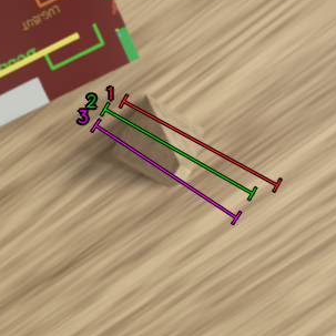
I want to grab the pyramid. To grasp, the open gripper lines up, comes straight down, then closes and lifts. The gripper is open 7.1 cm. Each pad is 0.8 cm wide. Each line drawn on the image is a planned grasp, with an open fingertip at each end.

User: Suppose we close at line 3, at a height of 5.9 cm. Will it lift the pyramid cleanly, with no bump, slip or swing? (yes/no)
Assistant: yes
